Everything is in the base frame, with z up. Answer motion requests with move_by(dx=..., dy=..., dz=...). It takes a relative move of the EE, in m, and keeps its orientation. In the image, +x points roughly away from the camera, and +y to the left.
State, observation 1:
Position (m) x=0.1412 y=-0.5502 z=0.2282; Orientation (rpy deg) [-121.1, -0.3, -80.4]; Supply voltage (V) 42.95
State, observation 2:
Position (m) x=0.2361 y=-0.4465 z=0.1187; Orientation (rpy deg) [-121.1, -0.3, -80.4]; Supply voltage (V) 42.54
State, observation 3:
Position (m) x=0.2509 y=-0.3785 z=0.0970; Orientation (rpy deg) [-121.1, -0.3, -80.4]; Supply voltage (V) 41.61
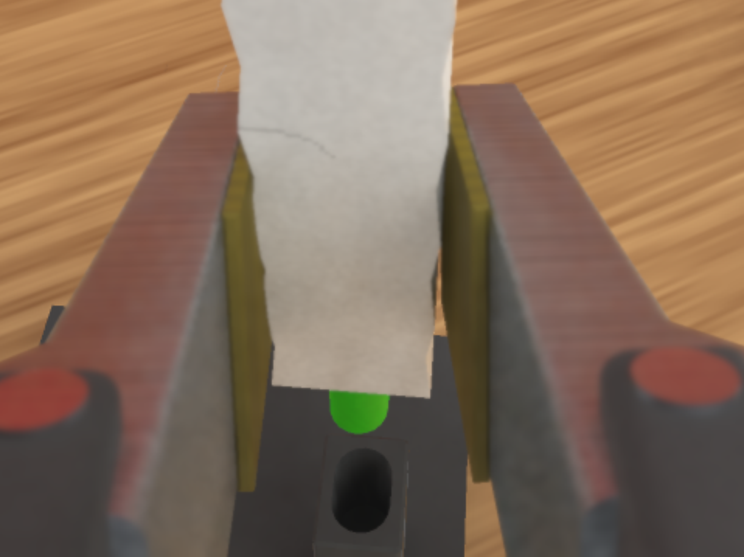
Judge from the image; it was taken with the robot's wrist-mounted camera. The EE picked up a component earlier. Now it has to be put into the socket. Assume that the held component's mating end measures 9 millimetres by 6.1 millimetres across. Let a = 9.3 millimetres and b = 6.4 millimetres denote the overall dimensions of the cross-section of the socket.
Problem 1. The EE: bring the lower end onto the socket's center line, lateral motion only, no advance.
move_by(dx=-0.0049, dy=-0.0008, dz=0.0000)

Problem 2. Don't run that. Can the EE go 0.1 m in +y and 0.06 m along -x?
move_by(dx=-0.0600, dy=0.1000, dz=0.0000)

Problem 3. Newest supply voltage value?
41.61 V

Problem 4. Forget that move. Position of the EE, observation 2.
x=0.2361 y=-0.4465 z=0.1187
